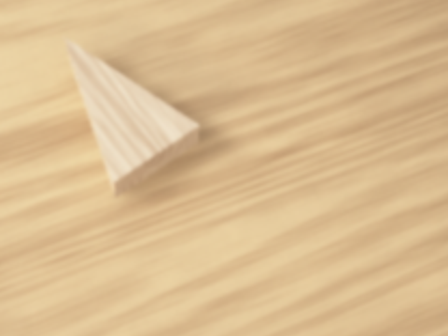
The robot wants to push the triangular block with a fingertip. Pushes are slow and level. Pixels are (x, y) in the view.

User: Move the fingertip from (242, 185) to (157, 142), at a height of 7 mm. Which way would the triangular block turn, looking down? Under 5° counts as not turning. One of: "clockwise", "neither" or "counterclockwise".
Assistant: neither
